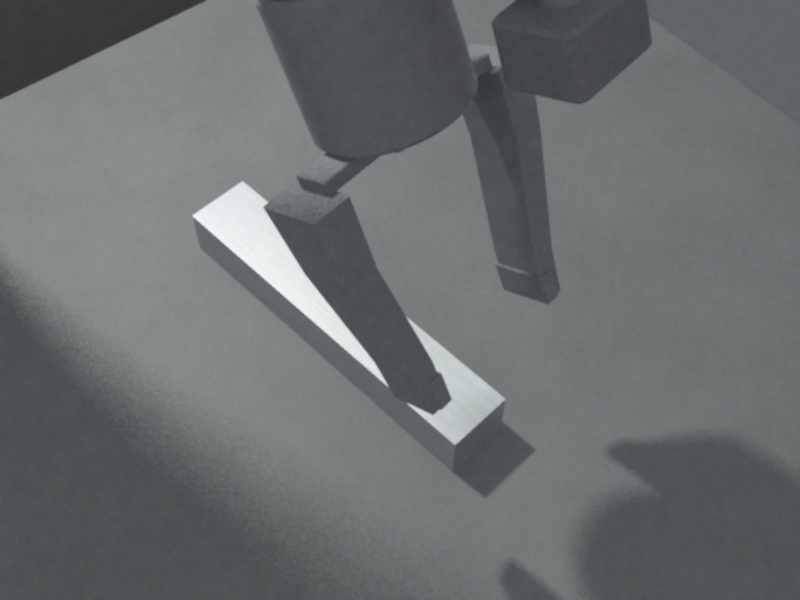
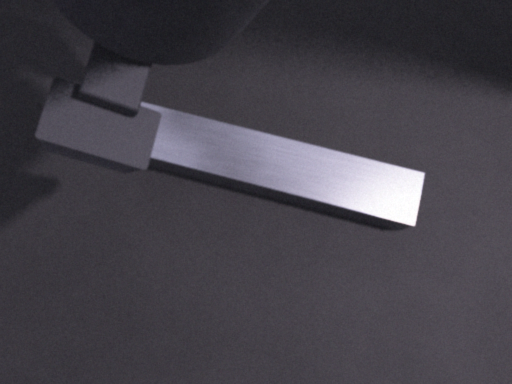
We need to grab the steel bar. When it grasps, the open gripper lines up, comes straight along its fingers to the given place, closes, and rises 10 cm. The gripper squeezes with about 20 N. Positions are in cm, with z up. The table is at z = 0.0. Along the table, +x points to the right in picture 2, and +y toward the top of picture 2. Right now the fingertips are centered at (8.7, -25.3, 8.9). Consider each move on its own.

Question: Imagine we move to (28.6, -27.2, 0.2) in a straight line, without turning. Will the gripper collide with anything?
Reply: Yes.

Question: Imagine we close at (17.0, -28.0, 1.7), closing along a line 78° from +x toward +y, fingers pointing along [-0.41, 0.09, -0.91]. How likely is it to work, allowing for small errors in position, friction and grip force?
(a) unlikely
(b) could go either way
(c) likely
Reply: c
